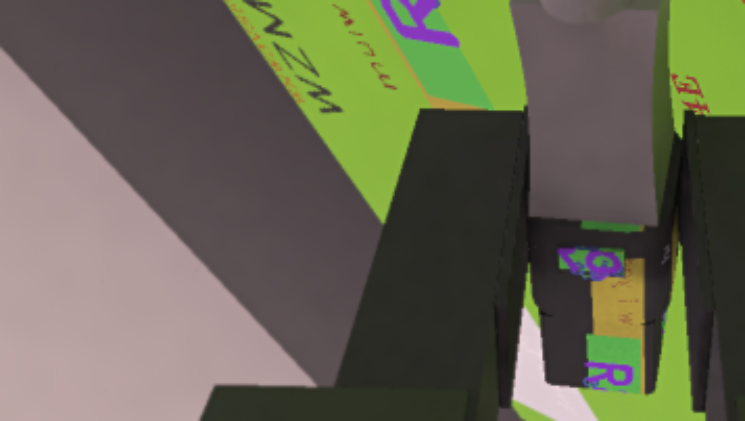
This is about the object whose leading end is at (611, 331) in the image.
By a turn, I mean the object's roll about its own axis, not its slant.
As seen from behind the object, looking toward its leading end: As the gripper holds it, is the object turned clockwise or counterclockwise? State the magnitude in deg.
clockwise, 8 degrees
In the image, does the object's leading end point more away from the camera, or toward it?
away
